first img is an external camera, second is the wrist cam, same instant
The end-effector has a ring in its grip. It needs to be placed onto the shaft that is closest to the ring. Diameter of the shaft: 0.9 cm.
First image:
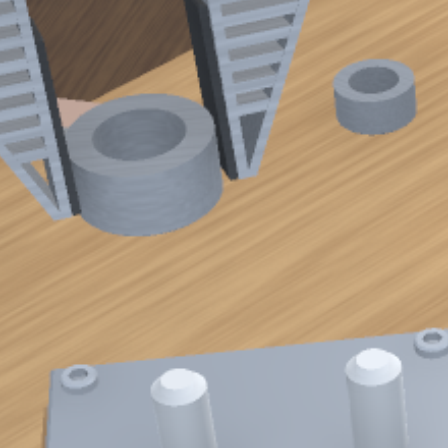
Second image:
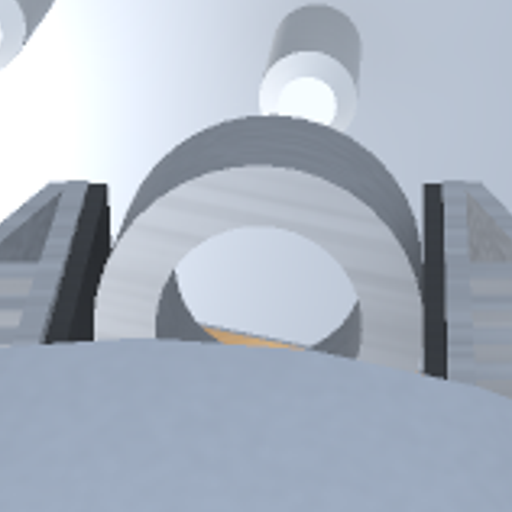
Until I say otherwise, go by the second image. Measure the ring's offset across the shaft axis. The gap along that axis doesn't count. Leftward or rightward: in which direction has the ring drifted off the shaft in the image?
Leftward
